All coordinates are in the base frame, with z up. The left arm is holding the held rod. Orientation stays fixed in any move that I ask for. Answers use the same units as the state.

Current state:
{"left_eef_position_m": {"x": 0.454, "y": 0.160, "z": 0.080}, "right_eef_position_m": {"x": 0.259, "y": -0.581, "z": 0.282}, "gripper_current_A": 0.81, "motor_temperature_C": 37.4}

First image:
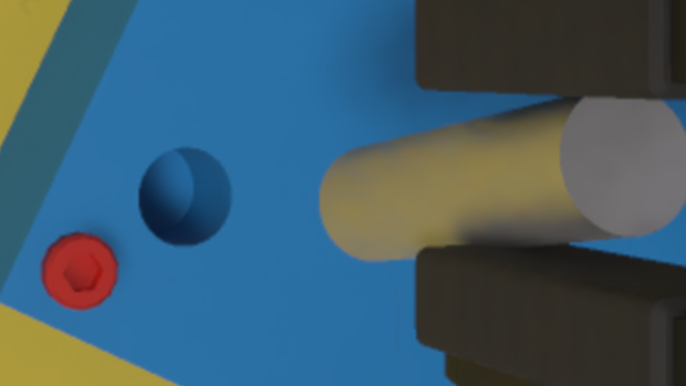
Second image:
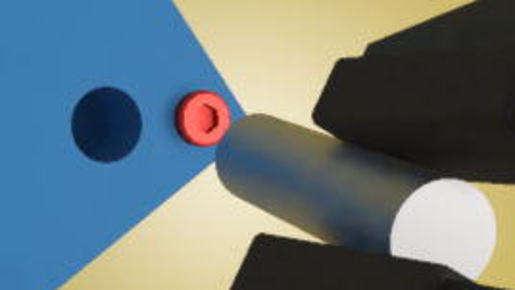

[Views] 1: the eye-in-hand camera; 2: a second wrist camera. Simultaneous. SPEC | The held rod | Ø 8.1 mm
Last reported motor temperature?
37.4 C
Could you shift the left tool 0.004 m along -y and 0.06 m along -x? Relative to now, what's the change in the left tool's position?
{"x": -0.060, "y": -0.004, "z": 0.000}
